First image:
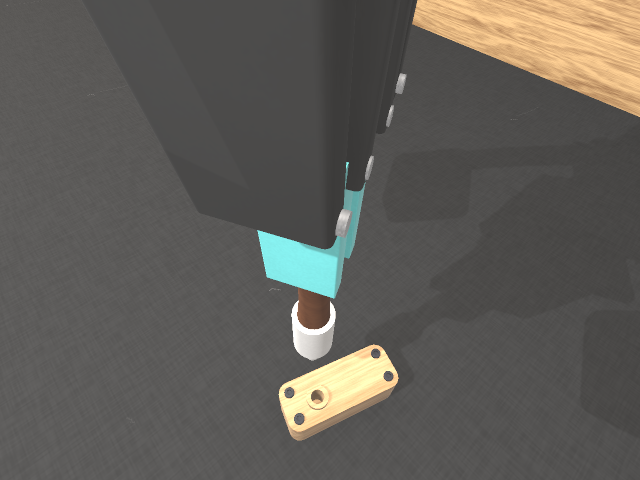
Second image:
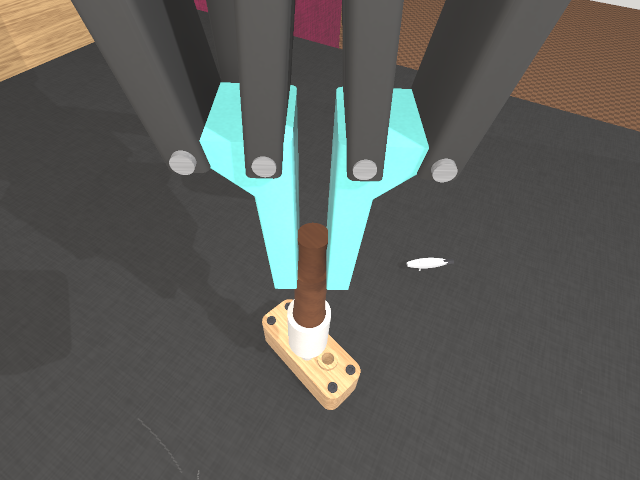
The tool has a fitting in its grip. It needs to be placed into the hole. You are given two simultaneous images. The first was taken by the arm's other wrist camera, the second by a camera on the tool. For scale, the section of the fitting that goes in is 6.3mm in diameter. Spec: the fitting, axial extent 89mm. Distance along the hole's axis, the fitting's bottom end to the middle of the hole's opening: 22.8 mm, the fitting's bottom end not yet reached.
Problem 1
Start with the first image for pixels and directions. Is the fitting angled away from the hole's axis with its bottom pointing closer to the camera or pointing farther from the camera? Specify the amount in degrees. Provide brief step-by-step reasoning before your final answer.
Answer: Bottom at [312, 354]
50 mm back along its center line: [313, 303]
If it were straight, that would be at [314, 301]
The difference has a component of 1.9 px closer to the camera
At about 2.39 px/mm, that's 1.9 / 2.39 = 0.8 mm
Its top leans asin(0.8 / 50) = 1° that way, so its bottom points farther from the camera
Answer: 1° farther
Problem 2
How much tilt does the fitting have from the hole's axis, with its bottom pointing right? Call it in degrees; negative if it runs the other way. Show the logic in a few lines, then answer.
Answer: Bottom at [312, 354]
50 mm back along its center line: [313, 303]
If it were straight, that would be at [314, 301]
The difference has a component of 0.6 px left
At about 2.7 px/mm, that's 0.6 / 2.7 = 0.2 mm
Its top leans asin(0.2 / 50) = 0° that way
Answer: 0
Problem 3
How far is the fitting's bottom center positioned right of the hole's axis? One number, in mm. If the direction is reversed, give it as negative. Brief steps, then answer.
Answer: Bottom at [312, 354], hole at [317, 396]
Gap along the axis ≈ 22.8 mm
Pushed straight in, it lands at [311, 371]
Its miss has a component of 7.3 px left
Scale that way ≈ 1.95 px/mm
Offset = 7.3 / 1.95 = 3.7 mm
Answer: -3.7
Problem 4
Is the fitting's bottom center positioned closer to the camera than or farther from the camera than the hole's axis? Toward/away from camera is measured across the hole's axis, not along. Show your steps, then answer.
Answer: The first image: bottom at [312, 354], hole at [317, 396]
The second image: bottom at [307, 354], hole at [327, 358]
Let g be the gap along the axis, d the offset away from the first image's camera, and s the offset to the right in the first image
s ≈ -3.8 mm
In the first image it looks 18.2 mm out along the axis: 0.28 g + 0.96 d + 0.03 s = 18.2
In the second image it looks 0.5 mm out along the axis: 0.36 g - 0.37 d + 0.86 s = 0.5
Solving: g = 23.1 mm, d = 12.3 mm
Answer: Farther
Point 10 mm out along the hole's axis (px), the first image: [318, 390]
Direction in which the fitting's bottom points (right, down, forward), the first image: [-0.03, 0.63, 0.78]
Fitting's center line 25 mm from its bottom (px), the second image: [308, 331]
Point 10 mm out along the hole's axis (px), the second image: [328, 351]
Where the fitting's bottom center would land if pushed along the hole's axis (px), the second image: [306, 371]
